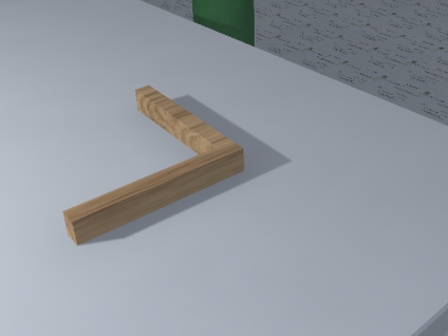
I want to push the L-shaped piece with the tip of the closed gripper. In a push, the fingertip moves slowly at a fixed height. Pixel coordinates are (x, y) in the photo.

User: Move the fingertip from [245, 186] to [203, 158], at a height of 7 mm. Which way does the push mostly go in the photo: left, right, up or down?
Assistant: left

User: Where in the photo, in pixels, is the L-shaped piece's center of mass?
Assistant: [171, 156]

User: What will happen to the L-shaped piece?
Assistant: It slides, and turns counterclockwise by about 20° (seen from above).
